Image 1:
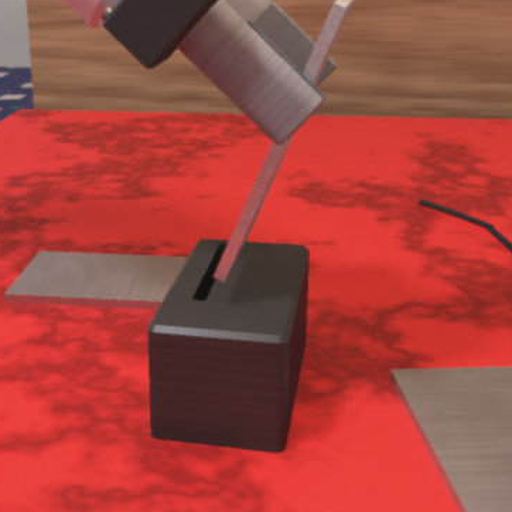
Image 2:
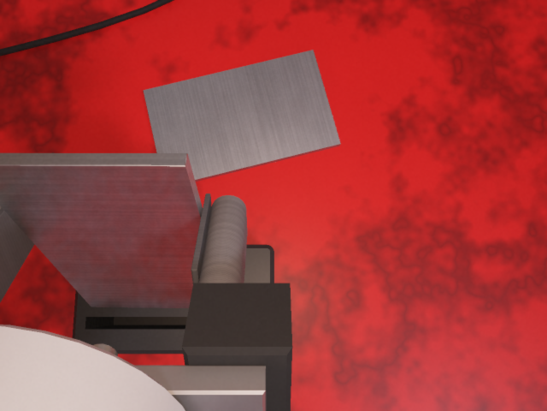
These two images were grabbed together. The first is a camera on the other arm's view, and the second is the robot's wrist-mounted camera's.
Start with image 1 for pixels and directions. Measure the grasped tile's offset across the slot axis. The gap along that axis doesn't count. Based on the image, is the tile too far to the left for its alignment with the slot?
No
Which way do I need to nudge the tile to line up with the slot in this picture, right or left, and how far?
Left, 7 mm
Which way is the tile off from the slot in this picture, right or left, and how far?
Right, 7 mm
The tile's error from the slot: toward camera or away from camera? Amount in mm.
Toward camera, 6 mm.
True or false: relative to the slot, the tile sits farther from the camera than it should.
False
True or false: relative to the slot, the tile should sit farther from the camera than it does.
True
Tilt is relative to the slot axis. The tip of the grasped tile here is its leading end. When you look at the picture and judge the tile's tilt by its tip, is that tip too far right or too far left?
The tip is too far left.
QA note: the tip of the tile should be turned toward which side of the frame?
Right
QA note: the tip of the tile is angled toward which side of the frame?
Left
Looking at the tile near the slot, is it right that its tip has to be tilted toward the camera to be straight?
Yes
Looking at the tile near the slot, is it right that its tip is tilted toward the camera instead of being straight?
No
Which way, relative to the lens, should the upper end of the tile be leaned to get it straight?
Away from the lens
